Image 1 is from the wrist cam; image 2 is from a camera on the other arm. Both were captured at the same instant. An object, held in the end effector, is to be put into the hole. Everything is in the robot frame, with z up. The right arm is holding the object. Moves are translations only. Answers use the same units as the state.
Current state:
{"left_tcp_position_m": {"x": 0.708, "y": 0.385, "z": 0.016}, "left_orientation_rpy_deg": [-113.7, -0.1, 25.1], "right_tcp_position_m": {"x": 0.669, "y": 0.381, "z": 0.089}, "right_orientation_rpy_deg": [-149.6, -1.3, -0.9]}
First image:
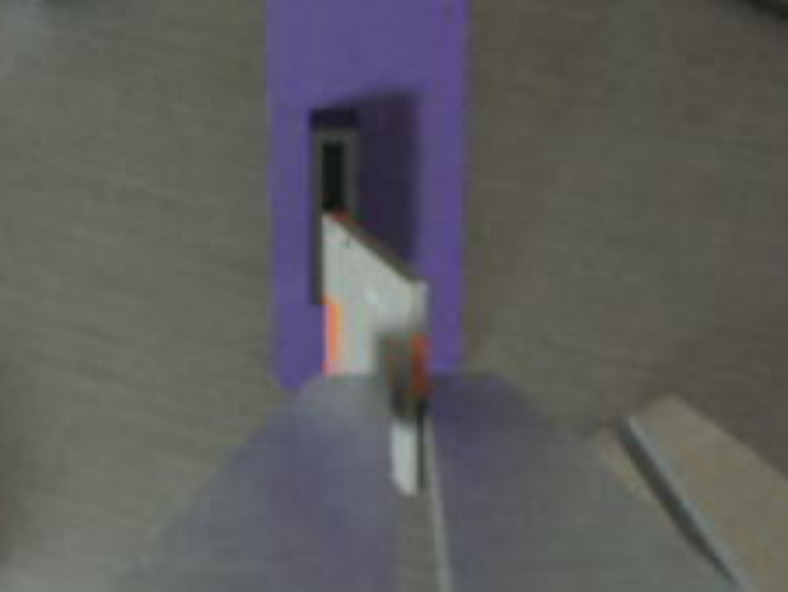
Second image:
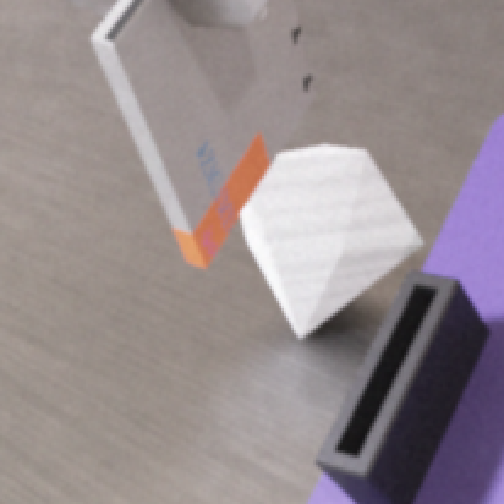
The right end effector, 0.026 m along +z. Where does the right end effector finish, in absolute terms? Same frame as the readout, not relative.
{"x": 0.669, "y": 0.381, "z": 0.115}
